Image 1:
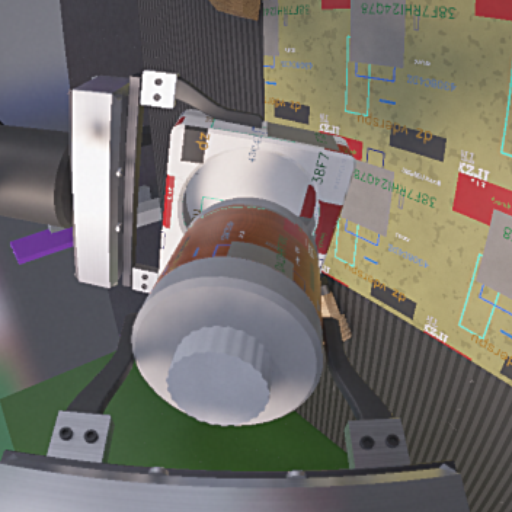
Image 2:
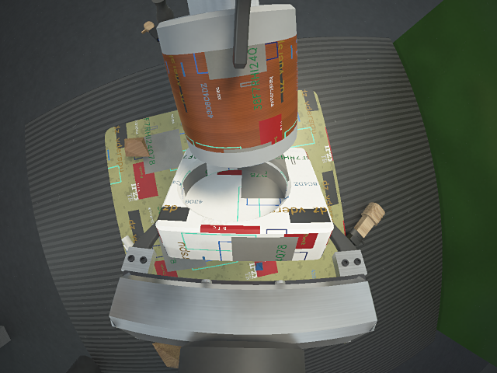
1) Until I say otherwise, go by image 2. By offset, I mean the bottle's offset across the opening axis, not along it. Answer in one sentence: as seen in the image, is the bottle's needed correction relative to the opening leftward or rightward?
Its needed correction is leftward.
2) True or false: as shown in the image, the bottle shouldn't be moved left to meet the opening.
False
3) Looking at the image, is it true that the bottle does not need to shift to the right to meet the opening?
Yes
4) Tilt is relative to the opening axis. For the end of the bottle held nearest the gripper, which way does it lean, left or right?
left
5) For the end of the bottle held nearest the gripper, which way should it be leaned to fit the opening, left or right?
right
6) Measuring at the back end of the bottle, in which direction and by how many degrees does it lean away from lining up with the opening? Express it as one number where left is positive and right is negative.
+7°
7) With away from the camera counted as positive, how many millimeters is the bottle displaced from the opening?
1 mm
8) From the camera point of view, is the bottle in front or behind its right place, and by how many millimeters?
Behind, 1 mm
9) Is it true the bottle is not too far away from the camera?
No
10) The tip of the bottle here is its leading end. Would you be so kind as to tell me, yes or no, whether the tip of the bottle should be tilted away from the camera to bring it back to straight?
No
